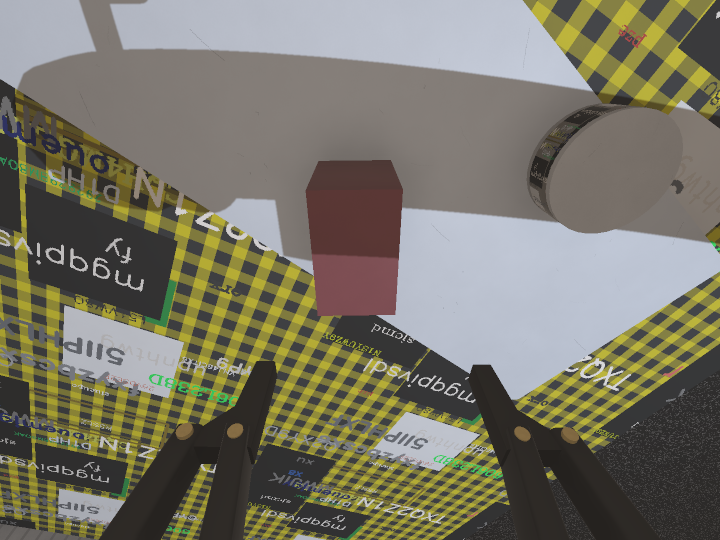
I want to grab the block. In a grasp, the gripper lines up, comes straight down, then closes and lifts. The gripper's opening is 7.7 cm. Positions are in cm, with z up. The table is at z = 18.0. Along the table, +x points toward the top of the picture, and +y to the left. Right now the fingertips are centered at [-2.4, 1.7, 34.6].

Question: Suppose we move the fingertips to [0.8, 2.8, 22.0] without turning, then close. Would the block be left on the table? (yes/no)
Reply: no
